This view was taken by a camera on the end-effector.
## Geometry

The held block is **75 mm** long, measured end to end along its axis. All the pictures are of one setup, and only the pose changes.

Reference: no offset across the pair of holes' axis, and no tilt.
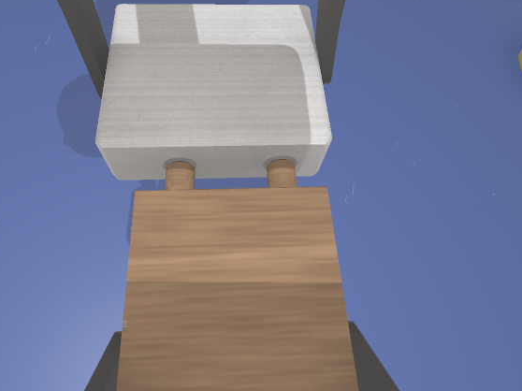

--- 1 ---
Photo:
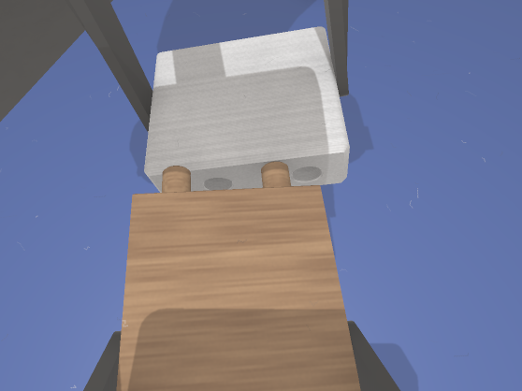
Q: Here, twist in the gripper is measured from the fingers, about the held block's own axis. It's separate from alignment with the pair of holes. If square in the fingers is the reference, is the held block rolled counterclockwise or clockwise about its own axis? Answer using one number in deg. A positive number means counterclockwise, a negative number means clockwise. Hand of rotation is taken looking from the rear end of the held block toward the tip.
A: 0
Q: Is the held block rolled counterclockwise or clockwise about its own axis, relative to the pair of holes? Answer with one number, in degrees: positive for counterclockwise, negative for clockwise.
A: -12
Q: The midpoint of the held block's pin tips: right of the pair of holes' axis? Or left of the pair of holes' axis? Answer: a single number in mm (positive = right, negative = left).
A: -11.0

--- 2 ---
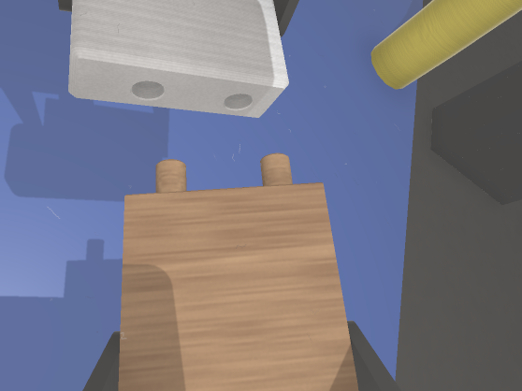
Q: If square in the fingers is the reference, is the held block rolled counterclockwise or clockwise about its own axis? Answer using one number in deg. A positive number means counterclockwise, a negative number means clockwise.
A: 0
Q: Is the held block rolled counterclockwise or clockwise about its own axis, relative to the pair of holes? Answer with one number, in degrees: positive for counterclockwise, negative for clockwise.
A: 21
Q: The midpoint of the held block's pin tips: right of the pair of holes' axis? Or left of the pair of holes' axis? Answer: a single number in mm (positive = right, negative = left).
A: 6.2

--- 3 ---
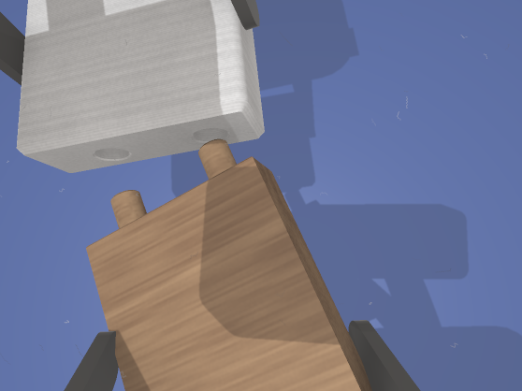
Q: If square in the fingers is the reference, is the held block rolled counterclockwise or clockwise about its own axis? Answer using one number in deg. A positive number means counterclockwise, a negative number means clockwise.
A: 24
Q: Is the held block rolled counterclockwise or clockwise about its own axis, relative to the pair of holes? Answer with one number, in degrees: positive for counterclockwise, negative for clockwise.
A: 5
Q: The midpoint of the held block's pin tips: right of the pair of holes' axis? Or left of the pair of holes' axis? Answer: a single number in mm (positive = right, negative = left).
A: 1.7

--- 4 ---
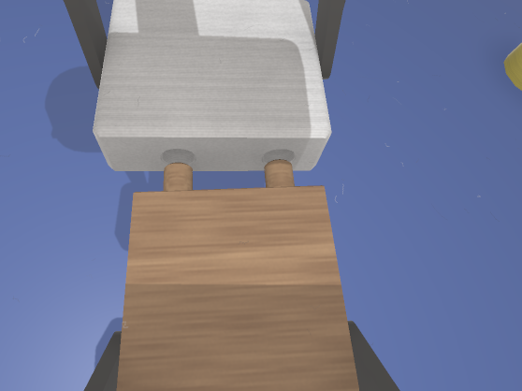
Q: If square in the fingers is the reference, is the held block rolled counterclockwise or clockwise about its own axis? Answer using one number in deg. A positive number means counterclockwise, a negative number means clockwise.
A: 0
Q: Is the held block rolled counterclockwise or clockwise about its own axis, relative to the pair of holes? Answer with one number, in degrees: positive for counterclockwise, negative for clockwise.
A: 2
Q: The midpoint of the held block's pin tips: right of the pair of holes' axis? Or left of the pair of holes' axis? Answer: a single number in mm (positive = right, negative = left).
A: -0.3

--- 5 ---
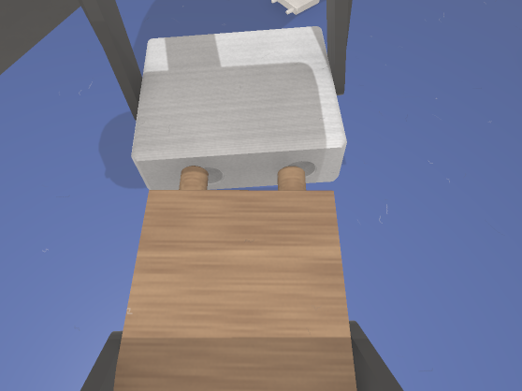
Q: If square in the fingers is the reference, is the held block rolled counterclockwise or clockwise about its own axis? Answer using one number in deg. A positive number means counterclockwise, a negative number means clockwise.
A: 4
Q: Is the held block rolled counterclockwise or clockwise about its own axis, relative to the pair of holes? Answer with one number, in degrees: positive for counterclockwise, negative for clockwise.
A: -2
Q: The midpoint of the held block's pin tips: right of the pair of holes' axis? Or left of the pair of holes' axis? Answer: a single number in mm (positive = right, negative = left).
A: -3.4

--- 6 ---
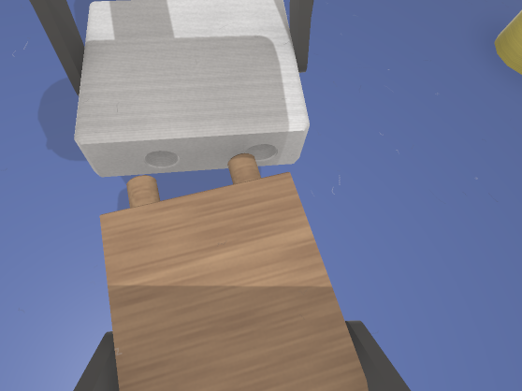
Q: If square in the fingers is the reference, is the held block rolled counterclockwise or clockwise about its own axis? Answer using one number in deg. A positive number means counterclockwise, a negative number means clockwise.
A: 0
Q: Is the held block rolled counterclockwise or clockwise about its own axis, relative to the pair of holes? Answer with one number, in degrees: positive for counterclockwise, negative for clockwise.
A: 0
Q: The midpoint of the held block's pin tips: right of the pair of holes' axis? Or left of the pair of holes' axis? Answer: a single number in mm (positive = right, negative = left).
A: -5.9

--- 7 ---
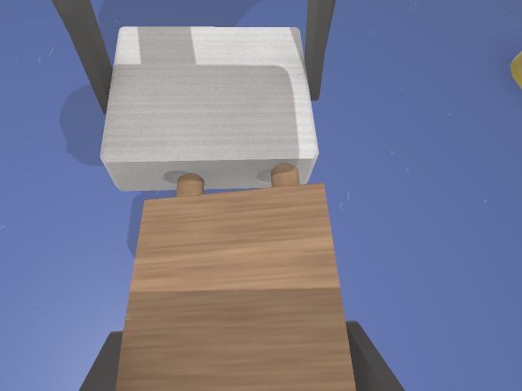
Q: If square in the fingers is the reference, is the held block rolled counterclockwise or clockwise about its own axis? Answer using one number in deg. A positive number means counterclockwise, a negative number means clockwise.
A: 11
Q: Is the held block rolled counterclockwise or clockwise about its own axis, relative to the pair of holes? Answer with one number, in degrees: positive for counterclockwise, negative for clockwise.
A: 11
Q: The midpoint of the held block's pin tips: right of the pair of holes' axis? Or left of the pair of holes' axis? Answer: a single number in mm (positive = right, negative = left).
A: 3.6
